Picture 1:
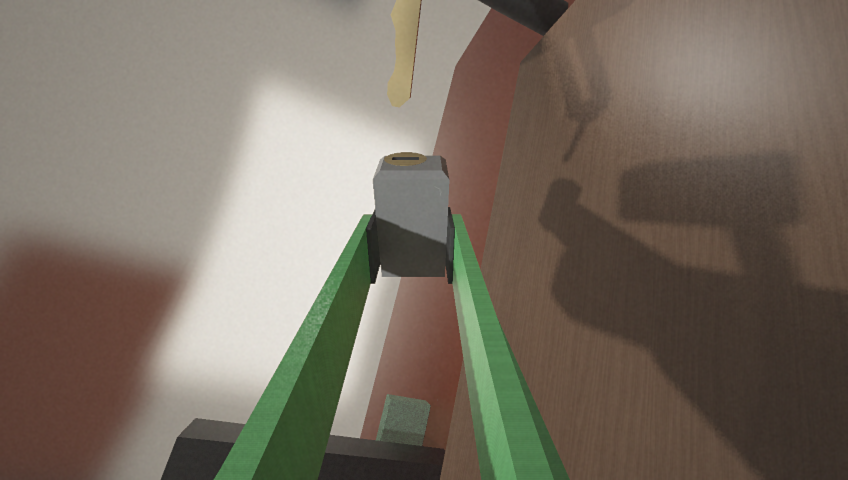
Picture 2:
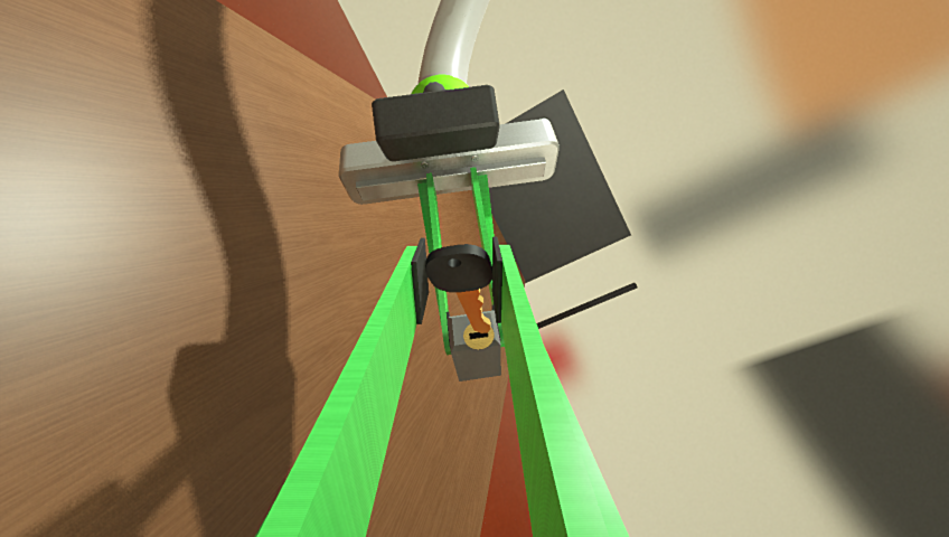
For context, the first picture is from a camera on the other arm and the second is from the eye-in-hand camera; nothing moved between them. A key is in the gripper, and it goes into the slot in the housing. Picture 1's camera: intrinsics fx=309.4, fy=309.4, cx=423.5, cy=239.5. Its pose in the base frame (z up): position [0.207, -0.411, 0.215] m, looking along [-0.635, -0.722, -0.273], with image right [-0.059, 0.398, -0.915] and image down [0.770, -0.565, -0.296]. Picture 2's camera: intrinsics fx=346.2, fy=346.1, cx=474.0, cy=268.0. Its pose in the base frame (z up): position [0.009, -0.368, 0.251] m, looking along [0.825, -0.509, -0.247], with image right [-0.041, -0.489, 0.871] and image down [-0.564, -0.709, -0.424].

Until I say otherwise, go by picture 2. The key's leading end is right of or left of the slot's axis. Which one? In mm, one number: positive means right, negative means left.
2.9
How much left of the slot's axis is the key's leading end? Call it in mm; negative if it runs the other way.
-2.9
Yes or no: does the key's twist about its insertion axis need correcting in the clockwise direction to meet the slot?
No
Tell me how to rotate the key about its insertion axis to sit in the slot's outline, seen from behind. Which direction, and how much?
Counterclockwise, 6 degrees
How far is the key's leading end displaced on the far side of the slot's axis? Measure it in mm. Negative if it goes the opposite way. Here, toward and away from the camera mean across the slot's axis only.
-5.7
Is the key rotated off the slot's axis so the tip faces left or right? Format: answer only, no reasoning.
right
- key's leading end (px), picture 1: (396, 106)
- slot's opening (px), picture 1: (405, 158)
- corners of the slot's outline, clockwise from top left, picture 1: (392, 157), (418, 157), (418, 160), (391, 160)
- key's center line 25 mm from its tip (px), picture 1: (405, 8)
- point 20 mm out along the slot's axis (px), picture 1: (403, 91)
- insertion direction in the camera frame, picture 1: [0.00, 0.84, 0.54]
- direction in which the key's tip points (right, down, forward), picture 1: [-0.15, 0.83, 0.53]
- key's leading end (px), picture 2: (484, 330)
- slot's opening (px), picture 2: (478, 335)
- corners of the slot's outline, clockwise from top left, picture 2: (468, 333), (487, 330), (488, 336), (469, 339)
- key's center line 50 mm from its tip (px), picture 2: (453, 256)
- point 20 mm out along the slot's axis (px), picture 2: (476, 312)
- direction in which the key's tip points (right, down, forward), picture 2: [0.21, 0.58, 0.79]
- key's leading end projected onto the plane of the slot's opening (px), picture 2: (486, 345)
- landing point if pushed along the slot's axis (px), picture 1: (398, 153)
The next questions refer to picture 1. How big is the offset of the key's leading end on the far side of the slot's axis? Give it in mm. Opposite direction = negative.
6.0
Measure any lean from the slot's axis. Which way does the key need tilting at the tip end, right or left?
Right
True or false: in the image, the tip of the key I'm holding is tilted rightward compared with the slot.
False
